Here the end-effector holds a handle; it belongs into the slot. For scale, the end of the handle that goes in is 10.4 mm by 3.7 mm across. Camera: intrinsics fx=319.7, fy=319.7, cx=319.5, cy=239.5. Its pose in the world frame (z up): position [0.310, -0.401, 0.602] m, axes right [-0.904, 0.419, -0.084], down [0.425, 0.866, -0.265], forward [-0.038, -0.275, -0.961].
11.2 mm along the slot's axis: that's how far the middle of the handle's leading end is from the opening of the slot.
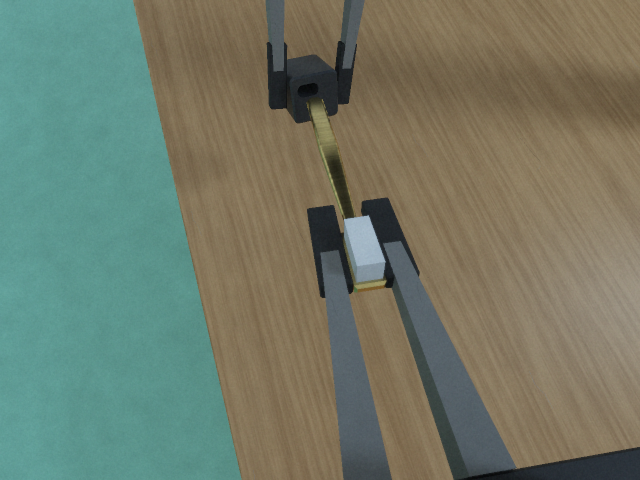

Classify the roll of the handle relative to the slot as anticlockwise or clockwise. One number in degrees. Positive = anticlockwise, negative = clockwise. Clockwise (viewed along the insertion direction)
0
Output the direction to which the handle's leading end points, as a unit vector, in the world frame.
[-0.21, -0.88, -0.43]
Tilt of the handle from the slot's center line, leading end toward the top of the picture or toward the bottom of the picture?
up
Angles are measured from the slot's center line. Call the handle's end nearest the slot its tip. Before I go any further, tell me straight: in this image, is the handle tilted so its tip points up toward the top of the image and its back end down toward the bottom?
Yes
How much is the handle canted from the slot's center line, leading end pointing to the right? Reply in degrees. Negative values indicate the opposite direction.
11
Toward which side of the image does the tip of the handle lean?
Right
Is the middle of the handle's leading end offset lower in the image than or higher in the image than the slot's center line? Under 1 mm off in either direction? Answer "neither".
lower
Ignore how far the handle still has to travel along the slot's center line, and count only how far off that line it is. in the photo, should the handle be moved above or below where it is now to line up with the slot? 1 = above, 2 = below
1
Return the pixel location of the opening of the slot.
(308, 90)
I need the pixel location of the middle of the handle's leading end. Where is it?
(314, 99)
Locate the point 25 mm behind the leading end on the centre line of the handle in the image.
(319, 118)
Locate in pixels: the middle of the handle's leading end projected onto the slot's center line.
(313, 96)
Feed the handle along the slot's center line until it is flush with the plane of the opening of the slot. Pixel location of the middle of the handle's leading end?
(308, 92)
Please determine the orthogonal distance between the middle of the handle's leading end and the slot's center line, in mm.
2 mm
